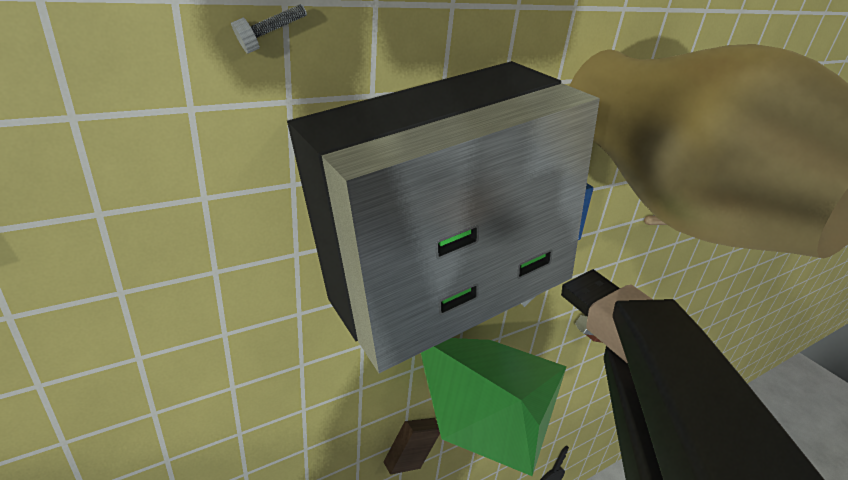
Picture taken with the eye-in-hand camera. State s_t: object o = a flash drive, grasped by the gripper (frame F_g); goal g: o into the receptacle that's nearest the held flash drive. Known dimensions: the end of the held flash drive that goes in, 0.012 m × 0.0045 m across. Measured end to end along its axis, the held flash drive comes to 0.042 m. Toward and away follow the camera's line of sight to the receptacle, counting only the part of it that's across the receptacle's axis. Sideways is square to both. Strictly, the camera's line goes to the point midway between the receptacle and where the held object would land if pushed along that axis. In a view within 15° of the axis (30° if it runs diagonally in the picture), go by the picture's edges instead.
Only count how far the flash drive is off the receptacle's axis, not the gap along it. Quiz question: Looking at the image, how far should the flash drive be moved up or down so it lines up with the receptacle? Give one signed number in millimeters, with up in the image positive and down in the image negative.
-3.5 mm

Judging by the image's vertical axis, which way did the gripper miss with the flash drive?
Up

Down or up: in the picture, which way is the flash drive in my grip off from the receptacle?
up
